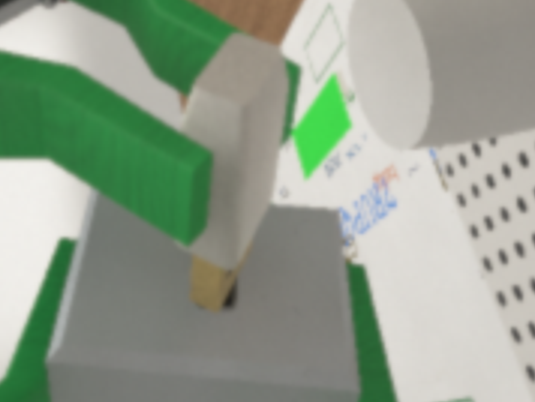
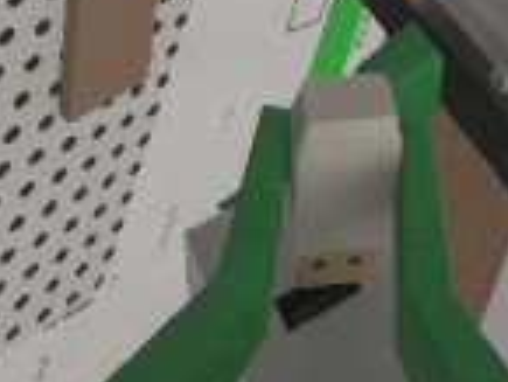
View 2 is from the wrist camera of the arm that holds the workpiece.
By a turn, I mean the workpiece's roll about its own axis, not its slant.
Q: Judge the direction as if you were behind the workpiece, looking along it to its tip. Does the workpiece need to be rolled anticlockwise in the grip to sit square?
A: no
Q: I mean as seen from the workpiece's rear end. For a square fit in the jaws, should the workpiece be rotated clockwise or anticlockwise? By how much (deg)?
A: 11.2° clockwise
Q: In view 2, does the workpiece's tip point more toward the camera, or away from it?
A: away
